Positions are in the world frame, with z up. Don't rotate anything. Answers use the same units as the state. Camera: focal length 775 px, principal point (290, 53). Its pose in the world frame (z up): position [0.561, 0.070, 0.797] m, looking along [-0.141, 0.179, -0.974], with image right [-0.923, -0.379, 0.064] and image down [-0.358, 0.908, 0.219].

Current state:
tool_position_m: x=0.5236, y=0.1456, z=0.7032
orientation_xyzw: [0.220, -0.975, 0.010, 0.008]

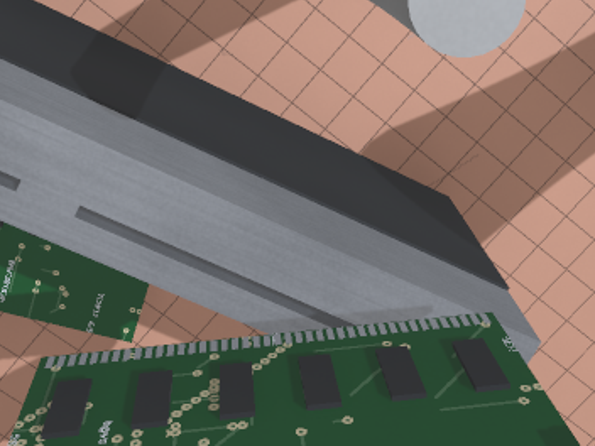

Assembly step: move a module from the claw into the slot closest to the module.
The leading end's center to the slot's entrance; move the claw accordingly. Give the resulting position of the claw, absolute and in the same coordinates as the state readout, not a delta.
x=0.5234, y=0.1442, z=0.6902
